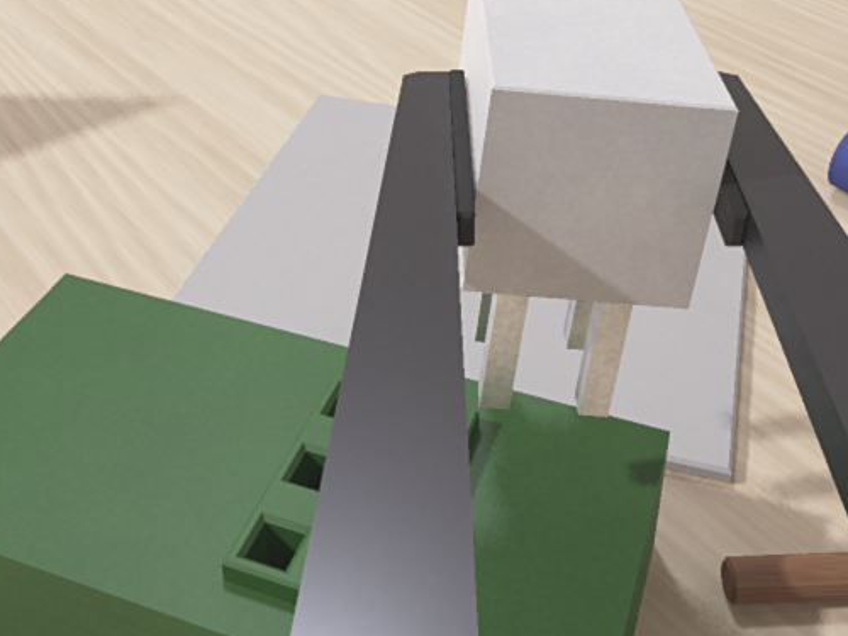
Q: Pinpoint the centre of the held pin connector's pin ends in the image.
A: [533, 337]
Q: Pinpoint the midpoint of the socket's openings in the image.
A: [359, 480]
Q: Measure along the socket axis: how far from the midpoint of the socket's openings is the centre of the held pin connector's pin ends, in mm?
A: 13 mm
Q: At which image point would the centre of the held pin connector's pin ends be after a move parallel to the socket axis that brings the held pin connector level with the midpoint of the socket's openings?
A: [528, 408]
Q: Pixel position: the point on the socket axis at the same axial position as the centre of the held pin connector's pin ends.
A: [357, 407]
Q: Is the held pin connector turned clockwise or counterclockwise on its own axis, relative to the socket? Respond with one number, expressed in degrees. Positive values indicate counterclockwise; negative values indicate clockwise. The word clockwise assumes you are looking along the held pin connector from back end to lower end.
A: 20
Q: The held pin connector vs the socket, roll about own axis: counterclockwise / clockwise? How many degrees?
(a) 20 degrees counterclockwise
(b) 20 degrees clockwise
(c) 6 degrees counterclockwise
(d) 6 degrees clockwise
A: a
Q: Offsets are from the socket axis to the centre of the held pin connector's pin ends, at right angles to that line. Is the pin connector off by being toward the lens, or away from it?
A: Away from the lens, 13 mm.
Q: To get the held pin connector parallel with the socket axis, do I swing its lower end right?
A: yes
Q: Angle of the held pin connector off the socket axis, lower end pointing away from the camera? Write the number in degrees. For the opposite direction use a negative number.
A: -3
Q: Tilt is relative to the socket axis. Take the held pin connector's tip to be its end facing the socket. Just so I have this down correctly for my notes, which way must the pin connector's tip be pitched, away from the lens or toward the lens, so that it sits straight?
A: Away
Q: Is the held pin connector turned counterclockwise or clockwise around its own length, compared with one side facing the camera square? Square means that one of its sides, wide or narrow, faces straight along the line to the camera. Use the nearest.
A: counterclockwise
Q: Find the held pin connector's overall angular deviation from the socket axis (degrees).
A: 6
